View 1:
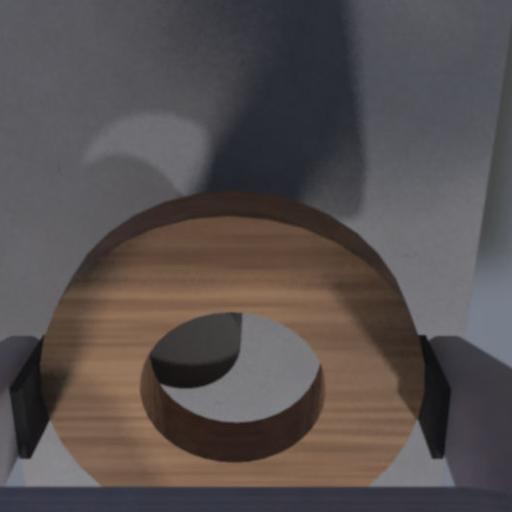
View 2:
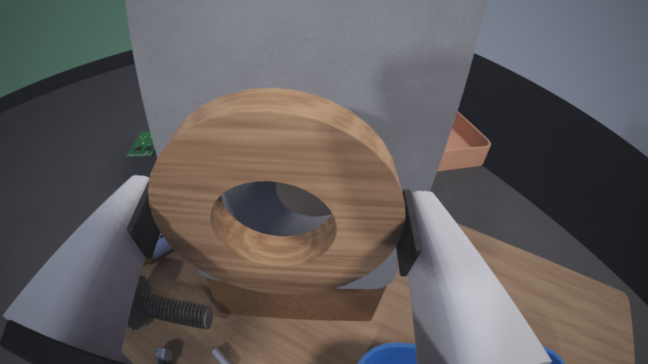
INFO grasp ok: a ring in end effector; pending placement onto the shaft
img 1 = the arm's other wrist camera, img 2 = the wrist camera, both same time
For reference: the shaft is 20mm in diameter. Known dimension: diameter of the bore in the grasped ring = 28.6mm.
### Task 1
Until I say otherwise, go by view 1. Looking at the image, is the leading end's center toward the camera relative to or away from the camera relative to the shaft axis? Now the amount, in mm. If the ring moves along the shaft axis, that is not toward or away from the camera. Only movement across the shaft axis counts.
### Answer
Toward, 1.4 mm

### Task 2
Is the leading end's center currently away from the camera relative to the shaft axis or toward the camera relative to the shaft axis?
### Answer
Toward
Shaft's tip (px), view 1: (182, 341)
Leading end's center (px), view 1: (235, 354)
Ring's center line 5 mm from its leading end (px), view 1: (234, 372)
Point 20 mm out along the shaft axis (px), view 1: (168, 418)
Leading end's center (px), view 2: (277, 199)
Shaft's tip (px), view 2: (314, 189)
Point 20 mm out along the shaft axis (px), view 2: (312, 253)
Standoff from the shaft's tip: 4.0 mm
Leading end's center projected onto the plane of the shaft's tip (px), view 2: (279, 188)
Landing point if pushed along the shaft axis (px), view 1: (236, 341)
